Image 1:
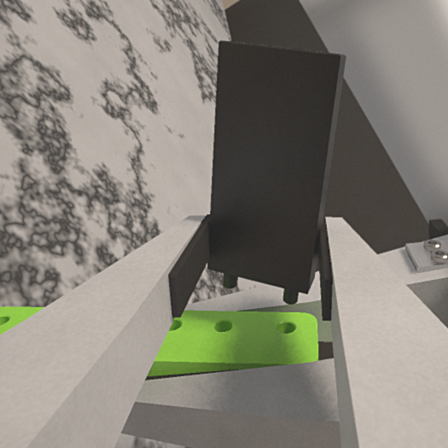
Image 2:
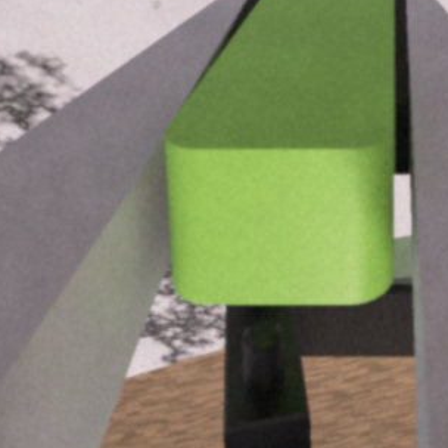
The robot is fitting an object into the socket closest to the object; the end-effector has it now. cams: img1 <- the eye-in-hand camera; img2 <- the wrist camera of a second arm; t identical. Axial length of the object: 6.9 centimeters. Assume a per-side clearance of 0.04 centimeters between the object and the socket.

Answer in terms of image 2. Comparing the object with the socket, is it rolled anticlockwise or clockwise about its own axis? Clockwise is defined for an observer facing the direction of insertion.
clockwise
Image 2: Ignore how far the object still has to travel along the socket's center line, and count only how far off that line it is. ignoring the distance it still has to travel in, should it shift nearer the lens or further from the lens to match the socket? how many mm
further from the lens, 1.1 mm
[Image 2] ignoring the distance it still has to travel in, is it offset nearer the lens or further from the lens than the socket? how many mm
nearer the lens, 1.1 mm
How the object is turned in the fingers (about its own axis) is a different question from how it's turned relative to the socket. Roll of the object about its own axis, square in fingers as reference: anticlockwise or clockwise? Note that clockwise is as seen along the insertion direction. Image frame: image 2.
clockwise
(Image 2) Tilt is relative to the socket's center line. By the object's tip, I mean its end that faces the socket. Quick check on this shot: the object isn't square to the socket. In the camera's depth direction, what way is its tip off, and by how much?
Away from the camera, 6.2°
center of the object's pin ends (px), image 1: (259, 293)
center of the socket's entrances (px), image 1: (254, 326)
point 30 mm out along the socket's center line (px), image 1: (252, 233)
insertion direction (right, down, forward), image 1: [-0.01, 0.96, 0.27]
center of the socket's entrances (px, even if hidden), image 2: (270, 199)
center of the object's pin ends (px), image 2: (259, 282)
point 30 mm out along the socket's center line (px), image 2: (277, 413)
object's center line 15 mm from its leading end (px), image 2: (263, 399)
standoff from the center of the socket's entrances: 10.2 mm
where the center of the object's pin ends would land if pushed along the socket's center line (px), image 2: (256, 206)
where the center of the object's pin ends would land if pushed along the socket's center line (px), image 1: (260, 323)
